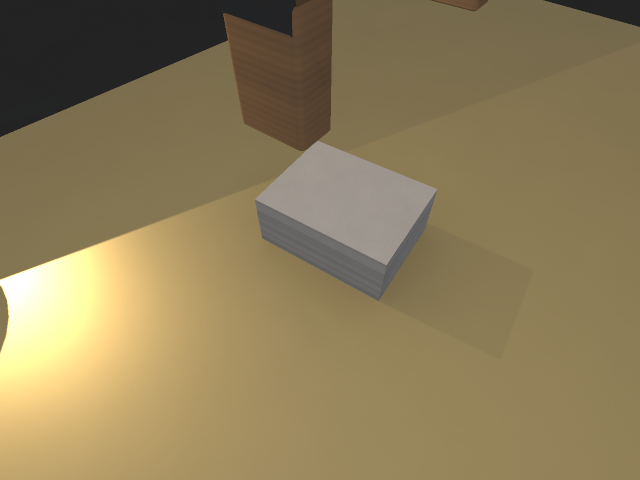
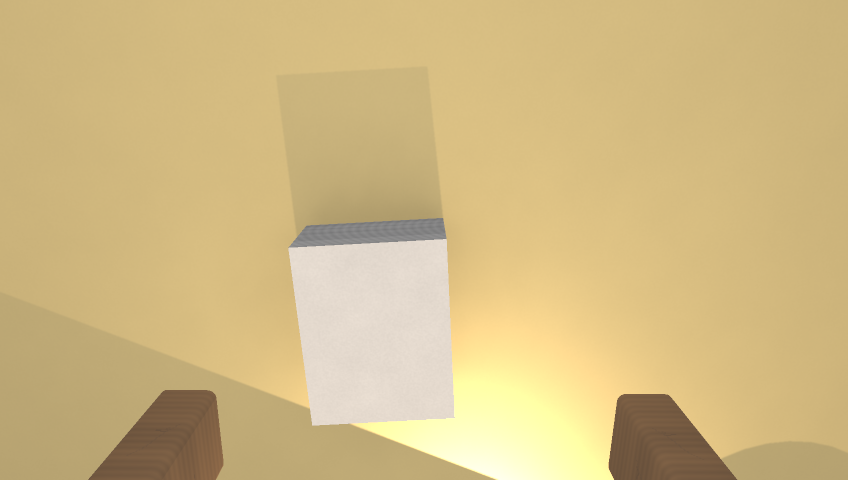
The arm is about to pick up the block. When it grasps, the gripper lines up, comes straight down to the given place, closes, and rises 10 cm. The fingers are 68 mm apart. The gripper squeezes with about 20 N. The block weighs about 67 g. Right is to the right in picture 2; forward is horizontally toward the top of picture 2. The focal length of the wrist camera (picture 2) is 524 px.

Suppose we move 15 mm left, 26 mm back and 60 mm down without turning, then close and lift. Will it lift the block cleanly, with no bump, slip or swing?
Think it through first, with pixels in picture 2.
Open fingertips: (255, 378) and (484, 380)
Their height above the table: 36 mm
Way in: clear.
Between the pads: nothing. They close 10 mm short of it.
Answer: No
